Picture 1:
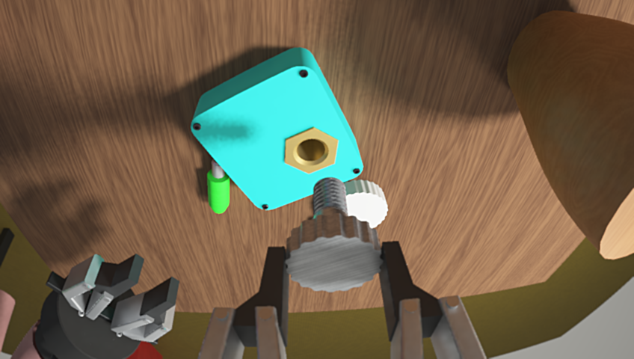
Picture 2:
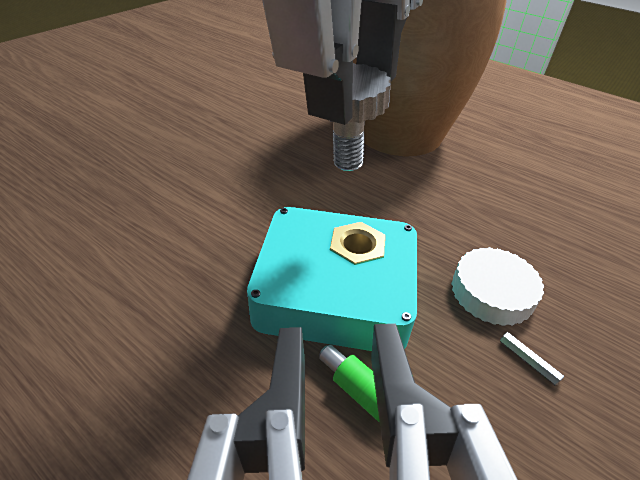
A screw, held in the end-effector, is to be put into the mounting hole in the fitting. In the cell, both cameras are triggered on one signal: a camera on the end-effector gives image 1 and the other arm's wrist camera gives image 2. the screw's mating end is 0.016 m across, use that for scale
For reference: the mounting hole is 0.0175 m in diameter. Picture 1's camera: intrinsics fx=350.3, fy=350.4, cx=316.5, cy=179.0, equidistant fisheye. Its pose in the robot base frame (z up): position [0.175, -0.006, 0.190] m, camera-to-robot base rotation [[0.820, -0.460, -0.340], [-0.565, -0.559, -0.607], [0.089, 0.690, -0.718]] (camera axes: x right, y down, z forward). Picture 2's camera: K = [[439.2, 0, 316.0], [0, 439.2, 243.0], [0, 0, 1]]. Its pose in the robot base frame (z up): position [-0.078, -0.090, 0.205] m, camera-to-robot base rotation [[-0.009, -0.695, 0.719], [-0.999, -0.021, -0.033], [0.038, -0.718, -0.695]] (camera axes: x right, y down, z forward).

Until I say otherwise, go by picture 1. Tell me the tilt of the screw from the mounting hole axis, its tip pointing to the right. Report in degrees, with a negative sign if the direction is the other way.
4

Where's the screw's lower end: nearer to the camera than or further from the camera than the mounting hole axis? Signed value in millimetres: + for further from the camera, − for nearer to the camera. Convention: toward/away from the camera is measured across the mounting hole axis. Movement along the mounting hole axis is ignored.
-14.1

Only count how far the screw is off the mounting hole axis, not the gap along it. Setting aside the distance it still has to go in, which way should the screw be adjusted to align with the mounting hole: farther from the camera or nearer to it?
Farther

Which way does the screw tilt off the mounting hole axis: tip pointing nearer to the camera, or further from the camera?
further

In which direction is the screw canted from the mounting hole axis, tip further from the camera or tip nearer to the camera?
further
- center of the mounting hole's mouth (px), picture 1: (311, 152)
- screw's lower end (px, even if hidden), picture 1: (329, 188)
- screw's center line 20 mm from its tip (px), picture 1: (331, 219)
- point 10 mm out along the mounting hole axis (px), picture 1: (312, 163)
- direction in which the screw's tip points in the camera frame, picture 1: [-0.02, -0.65, 0.76]
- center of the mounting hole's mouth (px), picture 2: (358, 241)
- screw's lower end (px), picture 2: (348, 162)
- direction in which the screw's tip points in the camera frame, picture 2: [0.04, 0.70, 0.71]
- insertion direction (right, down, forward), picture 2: [-0.04, 0.72, 0.69]
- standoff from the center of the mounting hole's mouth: 45.6 mm
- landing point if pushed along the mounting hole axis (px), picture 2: (341, 226)
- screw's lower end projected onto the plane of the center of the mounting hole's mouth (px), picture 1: (319, 132)
